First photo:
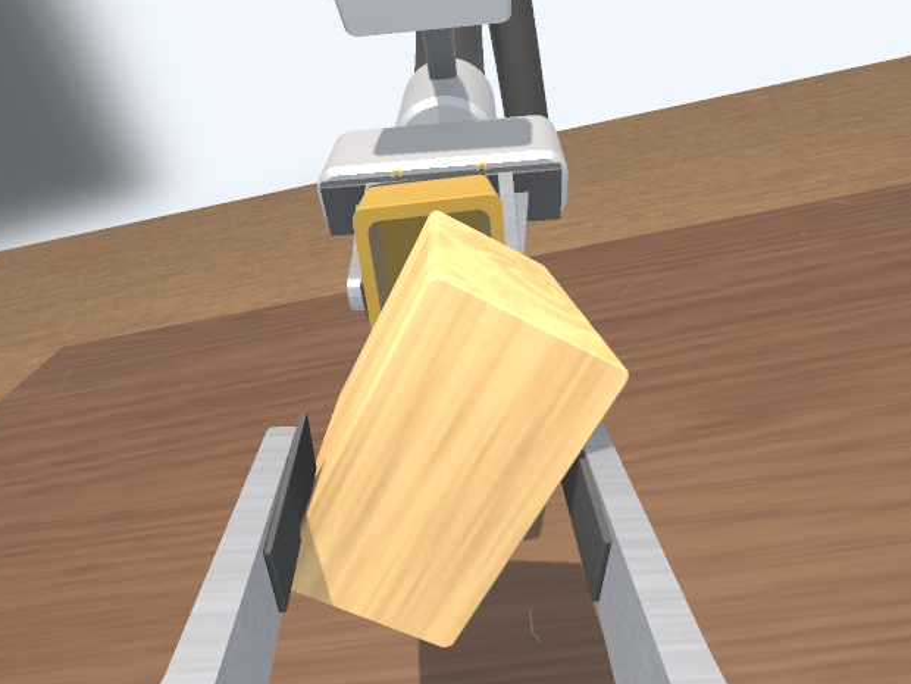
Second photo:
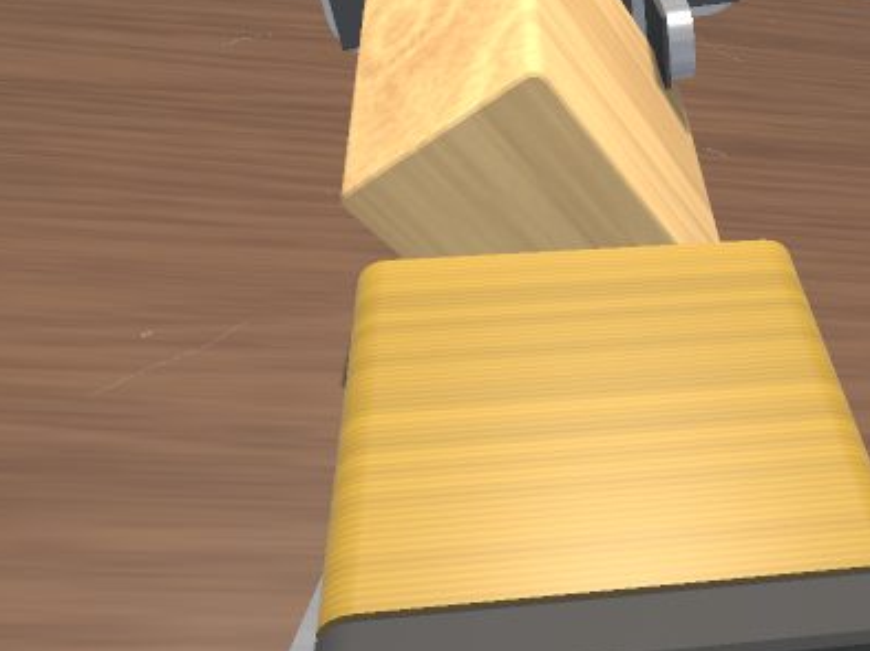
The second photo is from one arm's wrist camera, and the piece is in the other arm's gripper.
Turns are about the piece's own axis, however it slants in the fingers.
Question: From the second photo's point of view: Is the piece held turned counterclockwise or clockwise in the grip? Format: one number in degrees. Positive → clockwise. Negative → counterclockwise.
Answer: -28
